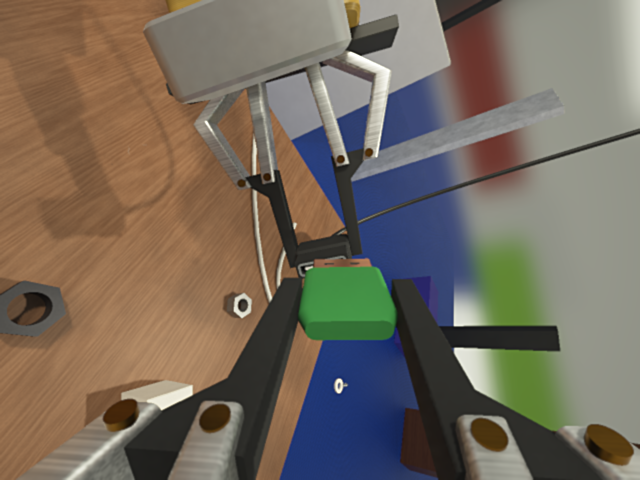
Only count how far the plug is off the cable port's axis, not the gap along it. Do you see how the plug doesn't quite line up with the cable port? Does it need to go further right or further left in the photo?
It needs to go further left.
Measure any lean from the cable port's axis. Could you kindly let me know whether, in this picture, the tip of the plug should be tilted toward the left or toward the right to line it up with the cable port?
The tip should be tilted toward the right.
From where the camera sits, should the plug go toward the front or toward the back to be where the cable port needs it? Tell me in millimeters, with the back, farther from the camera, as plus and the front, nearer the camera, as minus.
+13 mm
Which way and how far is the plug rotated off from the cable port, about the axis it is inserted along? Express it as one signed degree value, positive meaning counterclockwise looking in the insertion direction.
-12°
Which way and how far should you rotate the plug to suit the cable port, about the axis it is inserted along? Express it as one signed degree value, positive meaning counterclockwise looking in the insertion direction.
+12°
